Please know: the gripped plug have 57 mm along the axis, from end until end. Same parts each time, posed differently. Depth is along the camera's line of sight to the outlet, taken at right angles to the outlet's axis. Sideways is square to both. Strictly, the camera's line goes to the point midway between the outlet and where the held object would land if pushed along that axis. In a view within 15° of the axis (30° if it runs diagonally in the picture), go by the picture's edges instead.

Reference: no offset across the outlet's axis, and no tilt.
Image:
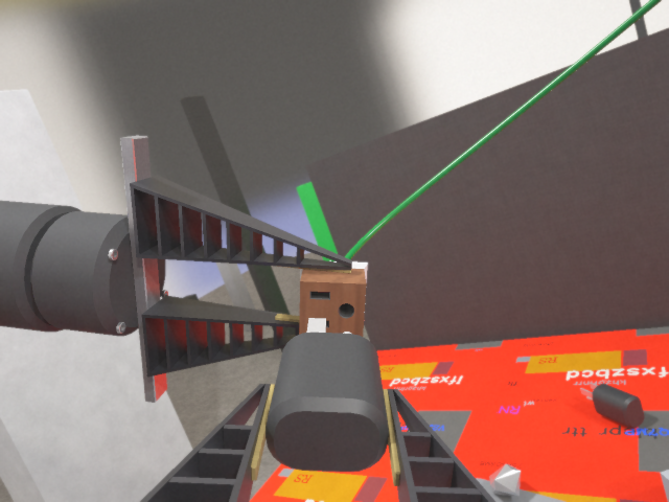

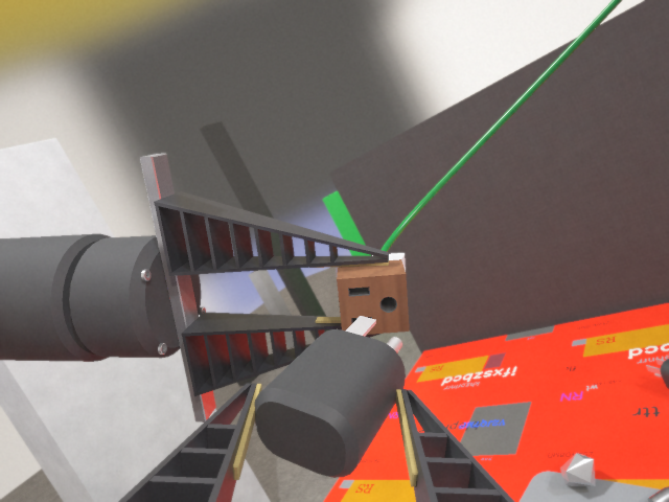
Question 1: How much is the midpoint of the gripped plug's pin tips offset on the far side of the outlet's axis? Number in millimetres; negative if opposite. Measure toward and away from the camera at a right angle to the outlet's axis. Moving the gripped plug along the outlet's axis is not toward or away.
4.9
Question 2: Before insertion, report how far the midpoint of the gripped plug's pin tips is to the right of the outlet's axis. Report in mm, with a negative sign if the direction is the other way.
1.5
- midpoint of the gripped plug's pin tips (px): (380, 338)

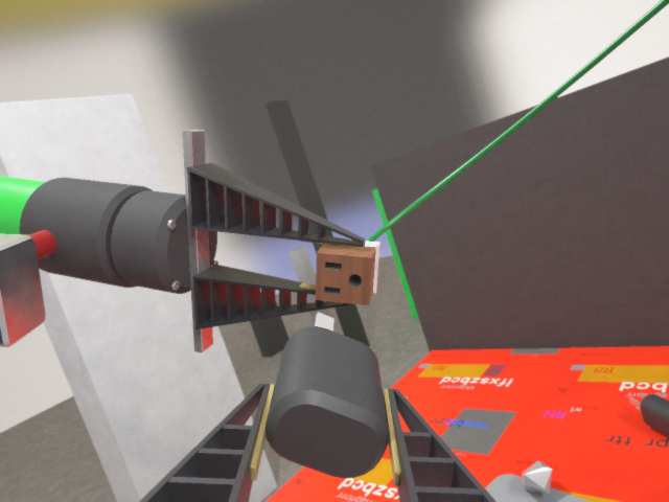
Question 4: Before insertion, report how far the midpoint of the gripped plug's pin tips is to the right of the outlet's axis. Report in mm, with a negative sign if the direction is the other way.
4.9
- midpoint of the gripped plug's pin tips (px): (331, 336)

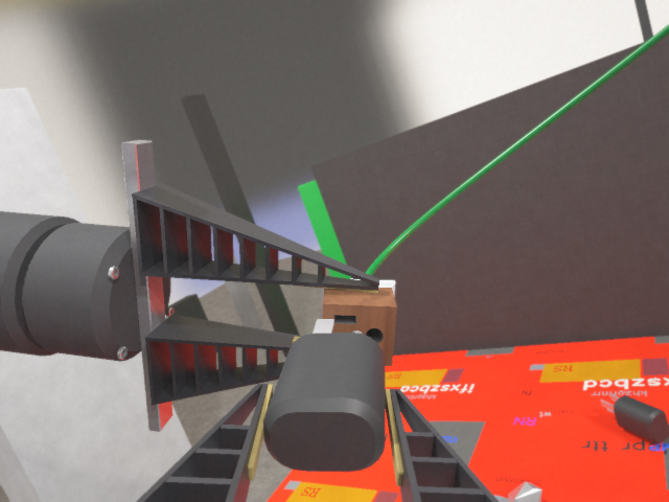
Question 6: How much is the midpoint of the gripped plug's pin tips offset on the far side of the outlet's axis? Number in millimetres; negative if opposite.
-0.6
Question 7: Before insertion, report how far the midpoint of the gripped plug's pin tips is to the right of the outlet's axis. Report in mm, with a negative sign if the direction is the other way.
-6.3
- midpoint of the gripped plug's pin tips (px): (341, 335)

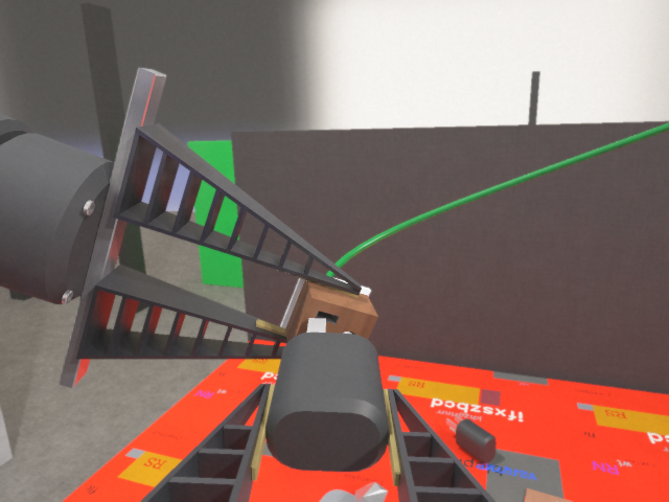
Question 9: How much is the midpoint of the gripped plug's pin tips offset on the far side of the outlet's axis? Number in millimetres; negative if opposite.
-1.6
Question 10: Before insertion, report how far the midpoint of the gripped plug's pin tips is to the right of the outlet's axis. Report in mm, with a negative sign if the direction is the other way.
-1.0
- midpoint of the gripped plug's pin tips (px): (331, 336)

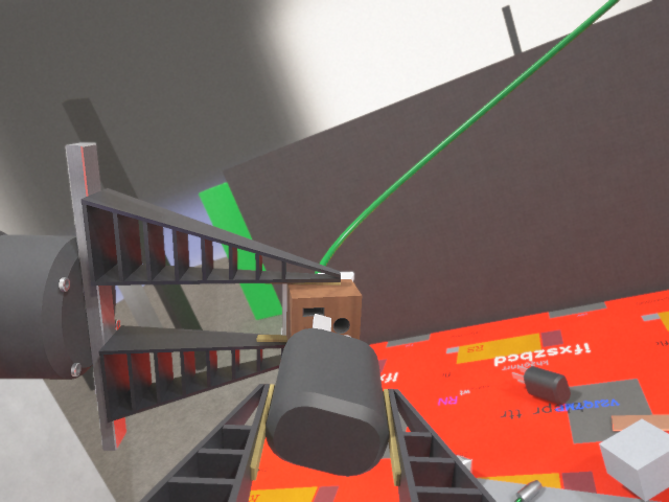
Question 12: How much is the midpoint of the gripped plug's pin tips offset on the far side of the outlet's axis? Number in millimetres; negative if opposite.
0.1
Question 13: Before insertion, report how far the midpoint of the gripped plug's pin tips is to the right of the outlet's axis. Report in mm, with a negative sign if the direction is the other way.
0.2
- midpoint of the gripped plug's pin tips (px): (331, 336)

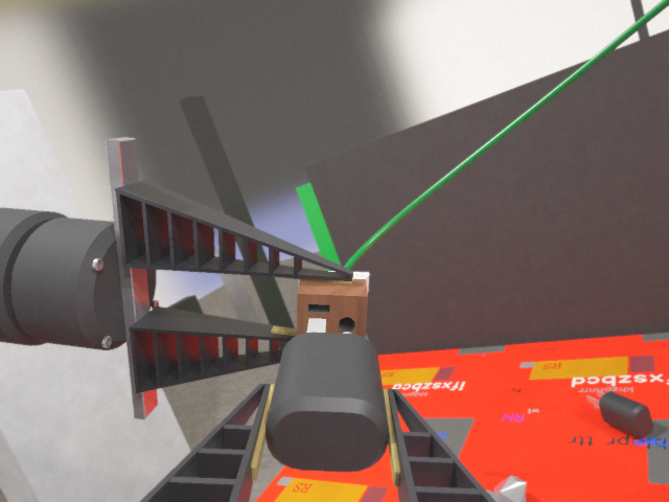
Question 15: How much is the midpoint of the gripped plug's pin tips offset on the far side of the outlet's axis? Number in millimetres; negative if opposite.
0.3
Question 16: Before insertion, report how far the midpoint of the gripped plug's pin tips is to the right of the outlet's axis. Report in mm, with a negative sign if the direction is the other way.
0.0
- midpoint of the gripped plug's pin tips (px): (331, 336)
